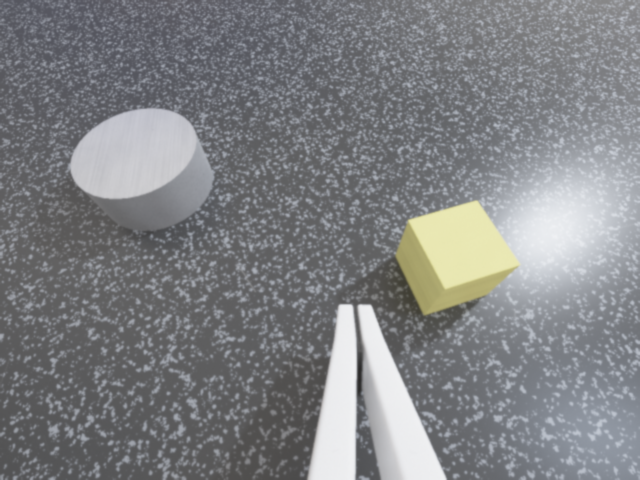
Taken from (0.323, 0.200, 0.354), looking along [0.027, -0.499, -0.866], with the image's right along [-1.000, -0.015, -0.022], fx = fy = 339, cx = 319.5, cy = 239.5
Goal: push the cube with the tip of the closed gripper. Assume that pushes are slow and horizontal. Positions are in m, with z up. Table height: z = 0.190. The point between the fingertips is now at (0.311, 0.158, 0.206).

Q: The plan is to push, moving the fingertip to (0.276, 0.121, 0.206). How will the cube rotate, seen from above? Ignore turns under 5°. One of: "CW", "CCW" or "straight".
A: CW

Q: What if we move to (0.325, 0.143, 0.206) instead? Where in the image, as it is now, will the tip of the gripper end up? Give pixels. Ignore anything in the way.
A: (323, 292)
